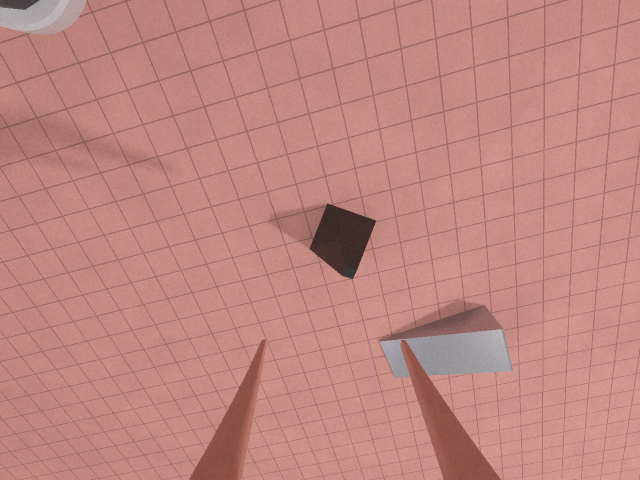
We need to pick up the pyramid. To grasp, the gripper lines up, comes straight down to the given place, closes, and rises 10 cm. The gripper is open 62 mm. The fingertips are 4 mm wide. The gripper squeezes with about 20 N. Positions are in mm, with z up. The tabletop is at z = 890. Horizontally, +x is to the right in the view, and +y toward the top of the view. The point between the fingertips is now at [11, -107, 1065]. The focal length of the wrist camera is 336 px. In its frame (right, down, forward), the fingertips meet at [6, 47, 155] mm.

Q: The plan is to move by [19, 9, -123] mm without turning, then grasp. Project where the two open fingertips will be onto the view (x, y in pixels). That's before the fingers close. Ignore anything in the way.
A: [309, 226] and [388, 227]

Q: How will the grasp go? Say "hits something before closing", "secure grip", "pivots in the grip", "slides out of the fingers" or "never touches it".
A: never touches it
